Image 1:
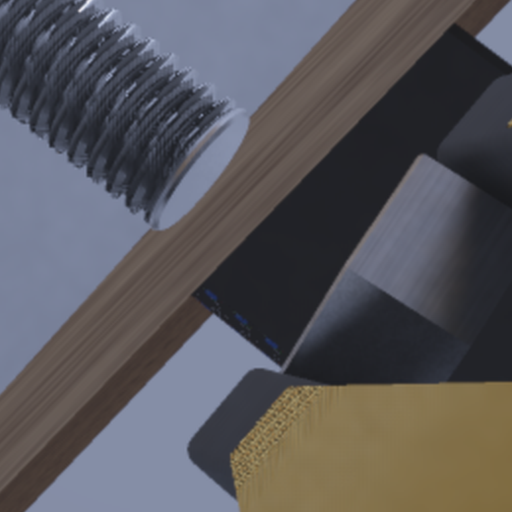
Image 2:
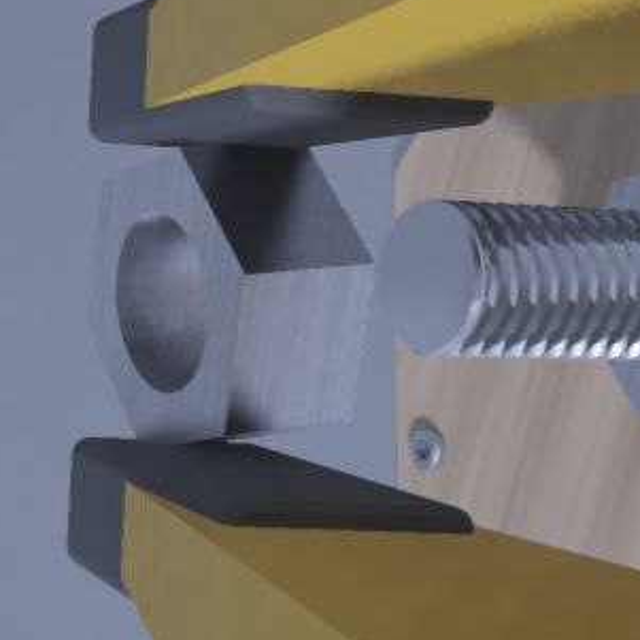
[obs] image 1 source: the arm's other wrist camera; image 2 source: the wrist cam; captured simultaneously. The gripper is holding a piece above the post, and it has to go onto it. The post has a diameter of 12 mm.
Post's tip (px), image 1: (204, 173)
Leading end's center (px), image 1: (351, 264)
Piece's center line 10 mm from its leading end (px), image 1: (465, 338)
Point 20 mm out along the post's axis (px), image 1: (411, 336)
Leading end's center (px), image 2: (286, 291)
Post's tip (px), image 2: (424, 277)
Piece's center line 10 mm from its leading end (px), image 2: (162, 302)
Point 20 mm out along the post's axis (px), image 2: (197, 269)
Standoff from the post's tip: 13.3 mm
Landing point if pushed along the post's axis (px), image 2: (434, 295)
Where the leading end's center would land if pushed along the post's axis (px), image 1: (214, 157)

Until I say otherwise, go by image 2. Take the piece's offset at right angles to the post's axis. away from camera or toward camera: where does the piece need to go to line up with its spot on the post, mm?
away from camera, 1.2 mm

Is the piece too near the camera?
Yes

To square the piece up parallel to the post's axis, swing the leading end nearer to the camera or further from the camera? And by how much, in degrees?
Further, 3 degrees

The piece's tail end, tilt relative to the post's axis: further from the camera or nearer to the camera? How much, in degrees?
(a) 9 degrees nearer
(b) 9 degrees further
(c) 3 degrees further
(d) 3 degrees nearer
c
